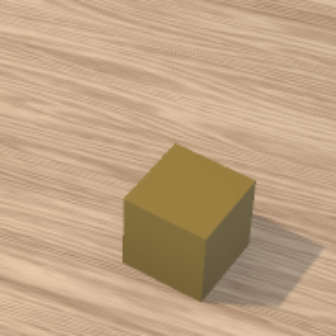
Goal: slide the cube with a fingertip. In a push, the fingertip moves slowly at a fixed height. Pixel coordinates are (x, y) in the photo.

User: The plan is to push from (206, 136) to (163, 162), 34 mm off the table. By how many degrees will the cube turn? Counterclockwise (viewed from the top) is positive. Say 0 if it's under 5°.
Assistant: 28
